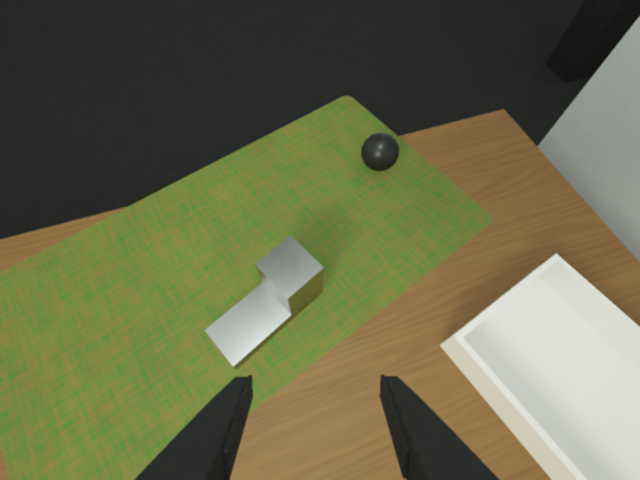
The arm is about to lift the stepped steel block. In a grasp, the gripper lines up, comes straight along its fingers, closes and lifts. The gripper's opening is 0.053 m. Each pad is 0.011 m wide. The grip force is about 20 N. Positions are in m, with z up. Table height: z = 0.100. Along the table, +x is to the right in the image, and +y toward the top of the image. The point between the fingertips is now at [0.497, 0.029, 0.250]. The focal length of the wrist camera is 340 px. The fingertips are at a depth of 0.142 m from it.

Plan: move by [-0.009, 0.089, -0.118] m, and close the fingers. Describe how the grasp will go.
A finger hits the stepped steel block on the way in.

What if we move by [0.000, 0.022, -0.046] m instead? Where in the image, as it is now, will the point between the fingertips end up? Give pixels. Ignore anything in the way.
[316, 352]

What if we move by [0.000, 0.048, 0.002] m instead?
[316, 276]

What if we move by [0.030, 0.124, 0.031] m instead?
[375, 118]

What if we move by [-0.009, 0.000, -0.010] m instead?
[295, 388]

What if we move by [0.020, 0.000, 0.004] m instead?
[366, 383]

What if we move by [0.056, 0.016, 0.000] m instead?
[443, 345]

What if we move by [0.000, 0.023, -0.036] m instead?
[316, 346]

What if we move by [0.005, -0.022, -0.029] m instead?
[326, 445]
